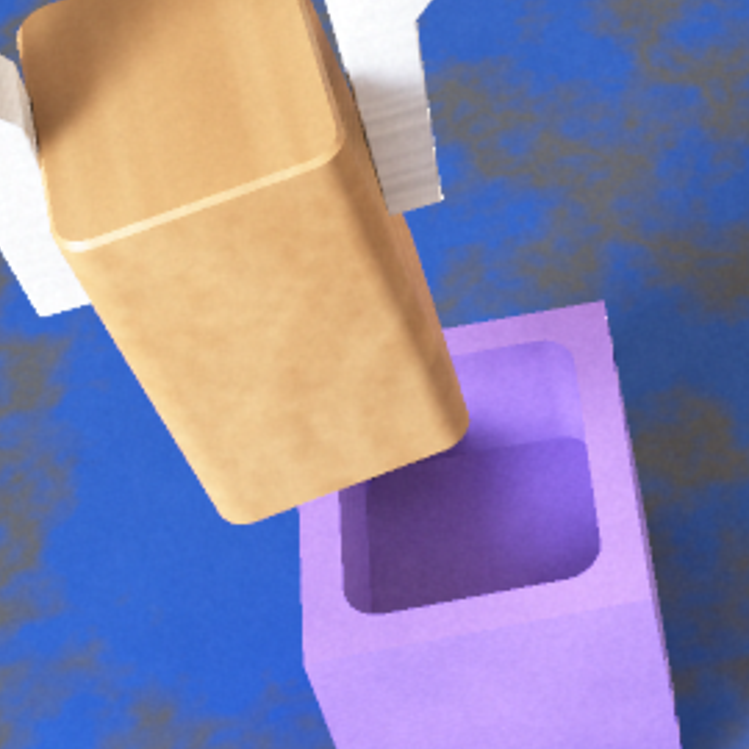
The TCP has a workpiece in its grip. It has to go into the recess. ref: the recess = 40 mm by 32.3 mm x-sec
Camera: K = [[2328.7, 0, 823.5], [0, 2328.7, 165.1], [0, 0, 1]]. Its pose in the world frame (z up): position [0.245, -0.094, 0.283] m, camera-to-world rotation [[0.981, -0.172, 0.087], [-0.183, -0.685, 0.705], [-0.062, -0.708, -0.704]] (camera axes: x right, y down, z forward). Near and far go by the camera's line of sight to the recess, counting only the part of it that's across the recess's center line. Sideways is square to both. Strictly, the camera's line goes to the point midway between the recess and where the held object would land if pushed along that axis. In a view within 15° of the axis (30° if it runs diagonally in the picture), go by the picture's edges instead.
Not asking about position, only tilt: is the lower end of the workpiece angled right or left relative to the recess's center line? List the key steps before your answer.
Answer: Lower end at (320, 368)
50 mm back along its center line: (175, 83)
If it were straight, that would be at (218, 60)
The difference has a component of 47.5 px left
At about 9.84 px/mm, that's 47.5 / 9.84 = 4.8 mm
Its rear end leans asin(4.8 / 50) = 6° that way, so its lower end points right
Answer: right
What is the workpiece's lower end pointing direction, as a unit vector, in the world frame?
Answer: [0.09, 0.05, -0.99]
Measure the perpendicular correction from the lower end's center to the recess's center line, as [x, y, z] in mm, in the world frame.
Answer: [12.9, 2.4, 0.0]
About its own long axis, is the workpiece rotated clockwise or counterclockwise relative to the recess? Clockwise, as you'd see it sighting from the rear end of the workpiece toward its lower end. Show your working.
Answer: Across its lower end, its midline runs from (203, 411) to (435, 325)
Matched to the recess, that would run from (201, 396) to (438, 339)
So it's rolled about 9° counterclockwise
Answer: counterclockwise
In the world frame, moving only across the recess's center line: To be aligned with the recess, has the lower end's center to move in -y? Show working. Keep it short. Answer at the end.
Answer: Move right ≈ 13.1 mm, along [0.99, 0.17, 0.00]
Move away from the camera ≈ 0.2 mm, along [-0.17, 0.99, 0.00]
y: 13.1 × 0.17 + 0.2 × 0.99 = 2.4 mm
Answer: no
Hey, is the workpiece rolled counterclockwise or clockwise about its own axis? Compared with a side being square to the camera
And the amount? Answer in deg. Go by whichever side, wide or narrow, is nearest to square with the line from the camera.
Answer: clockwise, 9°
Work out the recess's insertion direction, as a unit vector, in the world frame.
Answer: [0.00, 0.00, -1.00]
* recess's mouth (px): (463, 470)
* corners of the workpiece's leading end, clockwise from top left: (179, 302), (402, 220), (471, 438), (229, 530)
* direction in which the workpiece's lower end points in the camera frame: [0.14, 0.66, 0.74]
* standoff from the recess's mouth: 26.9 mm
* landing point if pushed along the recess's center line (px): (364, 503)
